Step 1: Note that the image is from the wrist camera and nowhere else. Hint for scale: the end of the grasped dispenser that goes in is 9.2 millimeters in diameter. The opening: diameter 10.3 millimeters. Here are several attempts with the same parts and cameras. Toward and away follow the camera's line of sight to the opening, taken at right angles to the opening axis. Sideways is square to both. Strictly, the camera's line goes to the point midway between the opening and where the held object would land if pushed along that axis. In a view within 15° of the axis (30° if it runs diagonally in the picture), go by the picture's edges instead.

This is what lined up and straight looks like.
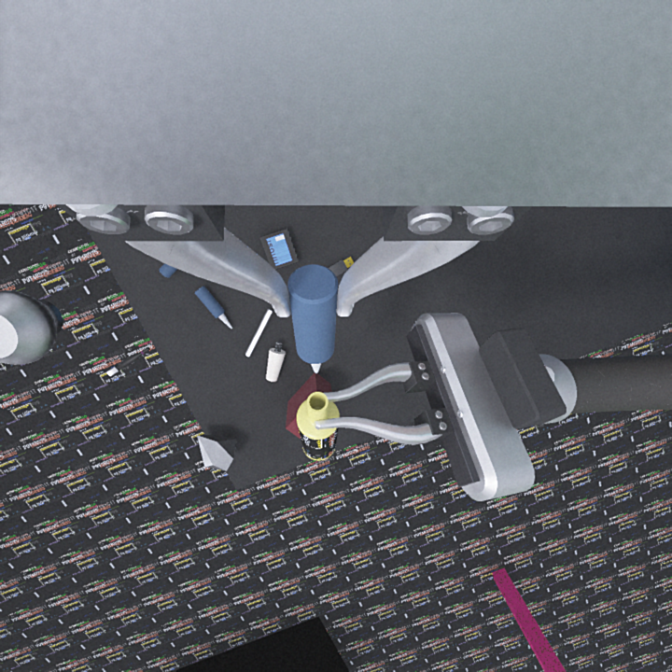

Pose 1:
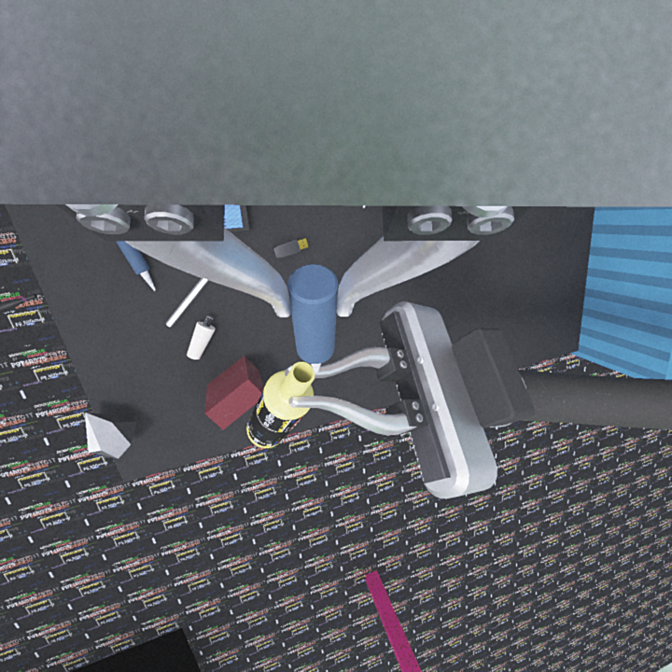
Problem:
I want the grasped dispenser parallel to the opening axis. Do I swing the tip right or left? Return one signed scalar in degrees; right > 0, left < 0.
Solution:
-18
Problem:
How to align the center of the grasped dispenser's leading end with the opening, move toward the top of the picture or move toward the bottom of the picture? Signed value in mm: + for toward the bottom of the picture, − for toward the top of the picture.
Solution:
-1.1
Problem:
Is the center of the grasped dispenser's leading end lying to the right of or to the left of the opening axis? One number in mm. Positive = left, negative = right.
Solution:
-5.1
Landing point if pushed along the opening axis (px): (312, 376)
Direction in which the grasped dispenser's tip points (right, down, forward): [-0.03, 0.50, 0.87]

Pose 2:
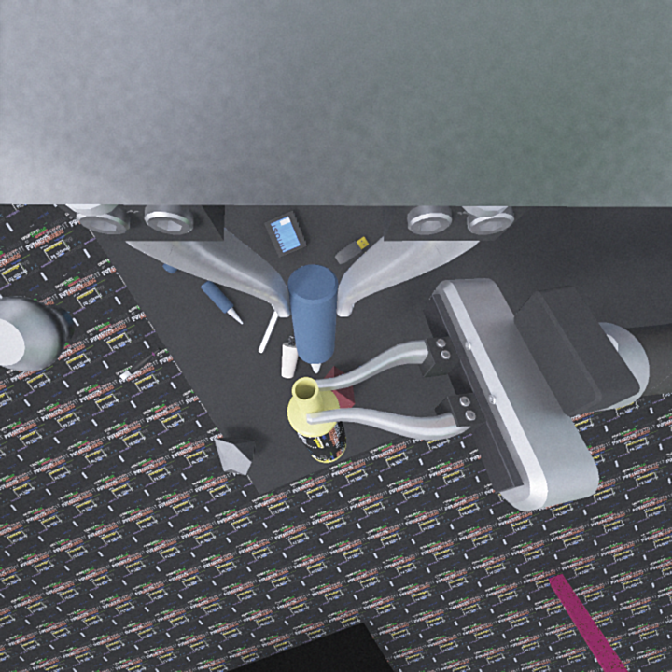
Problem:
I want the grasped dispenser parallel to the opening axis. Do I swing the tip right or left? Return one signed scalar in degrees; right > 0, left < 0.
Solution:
+6
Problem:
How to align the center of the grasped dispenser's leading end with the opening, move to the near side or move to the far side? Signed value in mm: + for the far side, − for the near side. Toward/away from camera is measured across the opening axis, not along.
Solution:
-7.1
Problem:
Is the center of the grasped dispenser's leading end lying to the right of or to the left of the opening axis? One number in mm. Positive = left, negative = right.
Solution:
-8.2
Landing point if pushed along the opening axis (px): (316, 371)
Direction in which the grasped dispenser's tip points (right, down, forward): [-0.03, 0.50, 0.87]

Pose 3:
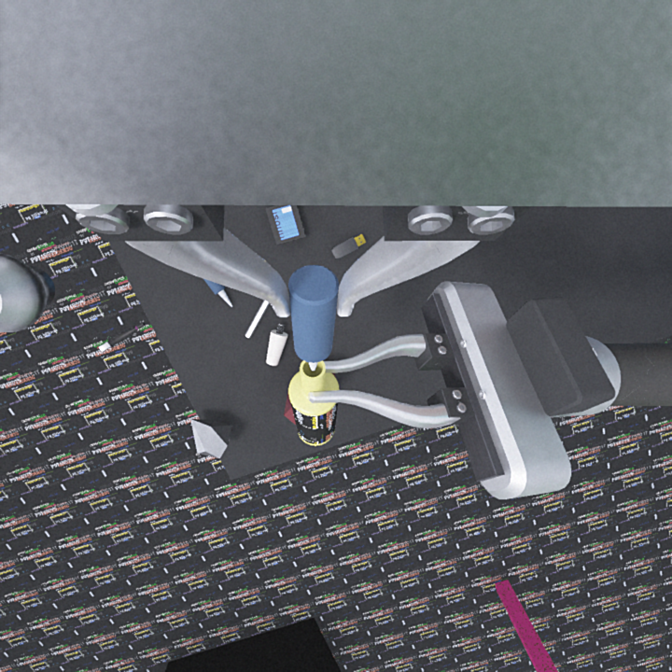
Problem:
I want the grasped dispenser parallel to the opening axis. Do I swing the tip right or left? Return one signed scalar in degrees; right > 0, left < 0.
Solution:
+1
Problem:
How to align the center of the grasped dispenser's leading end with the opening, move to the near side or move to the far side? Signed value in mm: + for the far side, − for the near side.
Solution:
+1.4
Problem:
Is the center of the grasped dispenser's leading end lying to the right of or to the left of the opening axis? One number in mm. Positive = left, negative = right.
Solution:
-0.2
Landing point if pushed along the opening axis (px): (313, 370)
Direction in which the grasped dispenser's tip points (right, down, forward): [-0.06, 0.48, 0.88]

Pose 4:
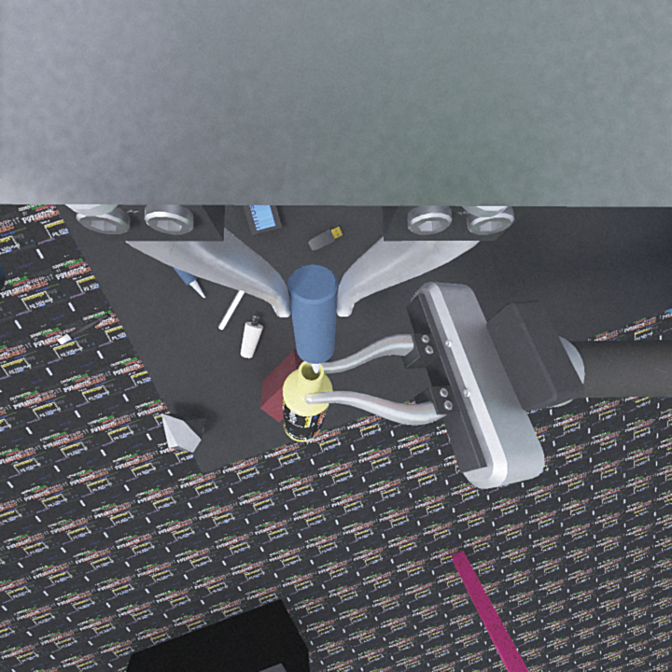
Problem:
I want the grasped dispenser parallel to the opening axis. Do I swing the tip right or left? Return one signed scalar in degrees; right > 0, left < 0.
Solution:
-6
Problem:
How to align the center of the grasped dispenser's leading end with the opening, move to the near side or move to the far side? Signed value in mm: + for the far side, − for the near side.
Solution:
+1.7
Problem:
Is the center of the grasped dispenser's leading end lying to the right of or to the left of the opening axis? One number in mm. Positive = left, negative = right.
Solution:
-2.6
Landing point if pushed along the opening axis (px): (315, 375)
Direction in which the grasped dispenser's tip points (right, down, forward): [-0.03, 0.50, 0.87]

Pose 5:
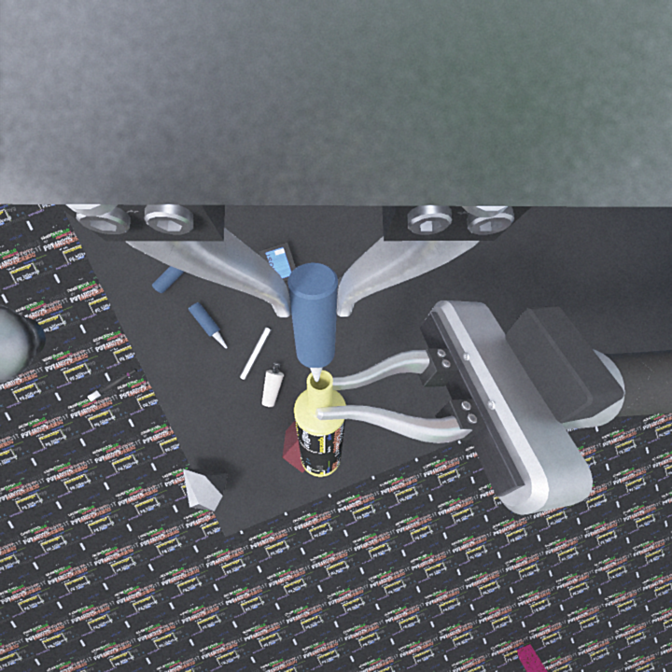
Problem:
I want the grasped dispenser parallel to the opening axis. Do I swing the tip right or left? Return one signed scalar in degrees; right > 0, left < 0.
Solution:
0
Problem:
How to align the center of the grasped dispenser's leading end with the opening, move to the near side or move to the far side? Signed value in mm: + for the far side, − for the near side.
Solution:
+0.4
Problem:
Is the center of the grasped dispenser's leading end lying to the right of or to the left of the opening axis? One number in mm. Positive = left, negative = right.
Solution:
+1.6
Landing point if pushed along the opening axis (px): (316, 381)
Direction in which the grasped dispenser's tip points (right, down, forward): [-0.03, 0.57, 0.82]

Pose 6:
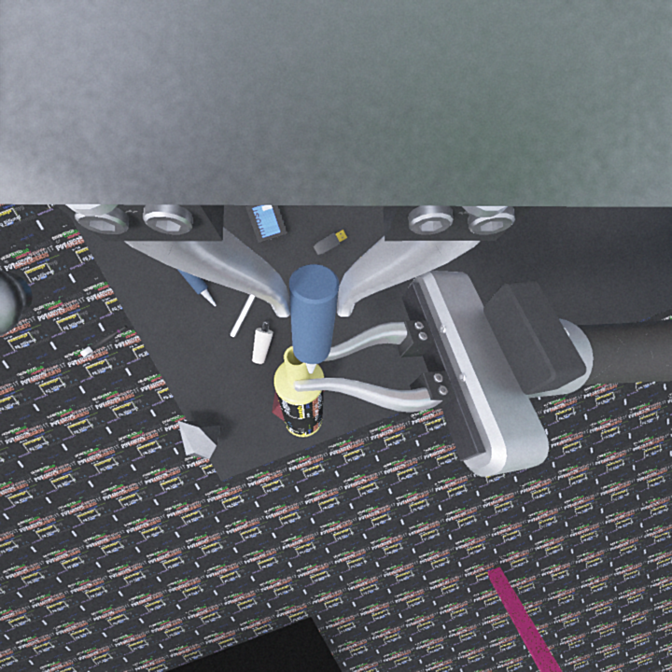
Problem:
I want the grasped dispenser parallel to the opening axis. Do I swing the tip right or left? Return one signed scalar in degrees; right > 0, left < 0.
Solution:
+2
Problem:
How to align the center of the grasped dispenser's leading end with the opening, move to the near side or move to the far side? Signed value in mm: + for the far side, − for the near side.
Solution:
+10.4
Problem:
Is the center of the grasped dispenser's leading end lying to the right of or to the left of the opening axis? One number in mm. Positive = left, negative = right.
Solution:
-6.5
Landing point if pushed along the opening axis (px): (310, 373)
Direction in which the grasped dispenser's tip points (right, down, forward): [-0.08, 0.50, 0.86]

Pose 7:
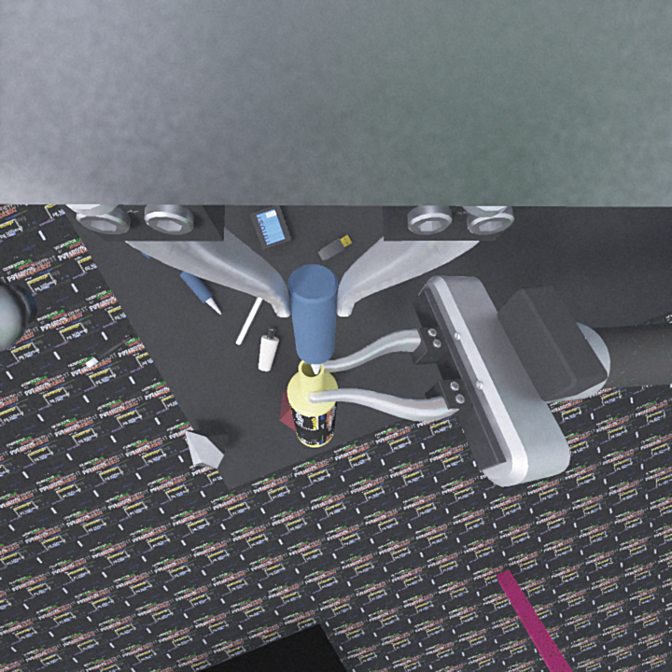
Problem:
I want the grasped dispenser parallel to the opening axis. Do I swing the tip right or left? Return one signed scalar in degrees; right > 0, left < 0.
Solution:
0
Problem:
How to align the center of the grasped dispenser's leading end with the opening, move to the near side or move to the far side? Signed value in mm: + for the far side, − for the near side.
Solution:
+3.3
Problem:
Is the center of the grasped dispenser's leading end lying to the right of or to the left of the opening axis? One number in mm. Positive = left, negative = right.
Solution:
-2.4
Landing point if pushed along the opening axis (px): (316, 373)
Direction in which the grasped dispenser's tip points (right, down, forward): [-0.03, 0.51, 0.86]
